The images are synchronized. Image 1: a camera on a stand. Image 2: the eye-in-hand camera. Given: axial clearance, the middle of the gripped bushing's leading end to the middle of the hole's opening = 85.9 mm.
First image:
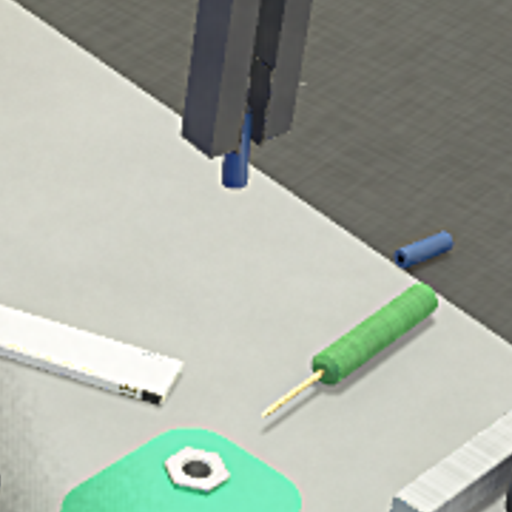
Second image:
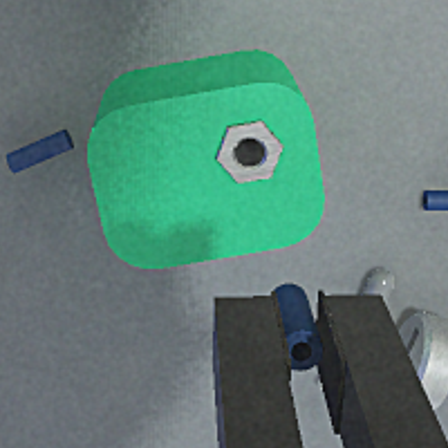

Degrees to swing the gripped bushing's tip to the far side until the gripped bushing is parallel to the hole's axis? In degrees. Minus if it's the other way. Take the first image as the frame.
4
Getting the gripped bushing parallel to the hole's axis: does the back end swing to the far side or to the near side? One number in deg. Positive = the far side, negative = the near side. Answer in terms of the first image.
-4
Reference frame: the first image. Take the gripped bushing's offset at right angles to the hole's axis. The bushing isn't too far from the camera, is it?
Yes, it is.
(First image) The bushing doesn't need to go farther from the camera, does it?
No, it doesn't.
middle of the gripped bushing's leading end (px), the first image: (234, 182)
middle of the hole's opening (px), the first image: (197, 467)
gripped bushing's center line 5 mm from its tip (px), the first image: (235, 164)
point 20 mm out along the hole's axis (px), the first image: (207, 407)
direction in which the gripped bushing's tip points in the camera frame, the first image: [0.01, 0.80, 0.60]
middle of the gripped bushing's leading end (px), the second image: (288, 301)
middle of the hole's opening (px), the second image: (249, 153)
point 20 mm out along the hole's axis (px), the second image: (256, 180)
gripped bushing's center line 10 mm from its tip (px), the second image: (294, 325)
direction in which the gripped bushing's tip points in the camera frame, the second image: [0.02, -0.19, 0.98]
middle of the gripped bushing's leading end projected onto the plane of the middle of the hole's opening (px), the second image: (249, 141)
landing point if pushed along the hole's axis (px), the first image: (189, 461)
